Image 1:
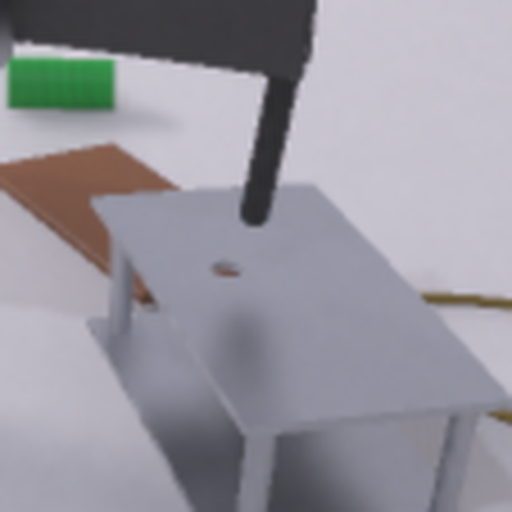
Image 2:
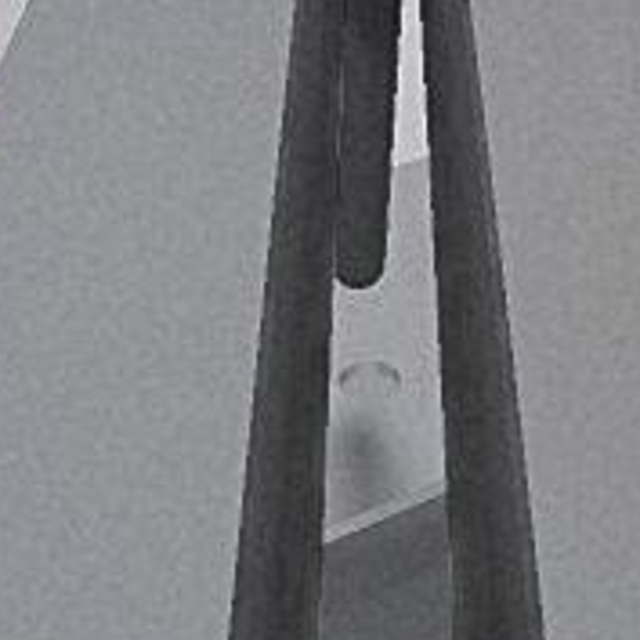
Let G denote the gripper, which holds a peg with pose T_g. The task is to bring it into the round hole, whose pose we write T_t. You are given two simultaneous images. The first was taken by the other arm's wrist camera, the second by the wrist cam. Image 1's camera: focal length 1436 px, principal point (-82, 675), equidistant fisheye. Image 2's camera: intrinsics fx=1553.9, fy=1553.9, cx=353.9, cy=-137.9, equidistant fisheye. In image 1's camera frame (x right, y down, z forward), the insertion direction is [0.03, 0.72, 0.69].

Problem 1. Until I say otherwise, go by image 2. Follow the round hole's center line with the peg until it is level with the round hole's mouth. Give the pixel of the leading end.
(357, 357)
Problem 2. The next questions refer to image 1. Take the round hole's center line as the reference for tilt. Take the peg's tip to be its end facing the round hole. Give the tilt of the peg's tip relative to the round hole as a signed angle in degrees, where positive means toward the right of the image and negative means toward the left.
-6°
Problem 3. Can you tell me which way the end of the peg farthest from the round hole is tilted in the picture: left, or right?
Right
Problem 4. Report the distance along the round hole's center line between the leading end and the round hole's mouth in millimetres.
9.3 mm
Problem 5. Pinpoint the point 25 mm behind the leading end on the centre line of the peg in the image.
(278, 104)
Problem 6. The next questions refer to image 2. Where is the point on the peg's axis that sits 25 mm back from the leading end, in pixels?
(369, 51)
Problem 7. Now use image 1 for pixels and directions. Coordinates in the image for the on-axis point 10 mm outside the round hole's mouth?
(231, 220)
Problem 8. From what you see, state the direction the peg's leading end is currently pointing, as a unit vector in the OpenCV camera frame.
[-0.05, 0.65, 0.76]
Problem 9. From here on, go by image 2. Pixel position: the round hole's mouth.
(370, 380)
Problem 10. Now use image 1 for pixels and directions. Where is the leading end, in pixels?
(251, 224)
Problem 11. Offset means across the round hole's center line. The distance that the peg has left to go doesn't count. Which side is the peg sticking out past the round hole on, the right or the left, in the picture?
right
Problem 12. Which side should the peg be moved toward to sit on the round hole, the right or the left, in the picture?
left
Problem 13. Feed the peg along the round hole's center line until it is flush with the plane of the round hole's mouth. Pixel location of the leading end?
(247, 269)
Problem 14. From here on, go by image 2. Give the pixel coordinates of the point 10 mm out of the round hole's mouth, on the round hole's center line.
(368, 302)
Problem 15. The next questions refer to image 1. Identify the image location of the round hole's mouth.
(227, 269)
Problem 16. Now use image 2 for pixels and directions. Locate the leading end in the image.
(356, 285)
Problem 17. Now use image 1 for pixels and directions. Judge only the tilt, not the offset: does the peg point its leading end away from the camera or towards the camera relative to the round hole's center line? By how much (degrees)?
Away, 4 degrees
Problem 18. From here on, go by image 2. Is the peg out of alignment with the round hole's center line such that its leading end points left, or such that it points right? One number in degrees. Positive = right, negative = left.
-4
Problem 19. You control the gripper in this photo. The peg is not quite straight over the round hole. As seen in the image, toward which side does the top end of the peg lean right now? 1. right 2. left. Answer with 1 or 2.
1
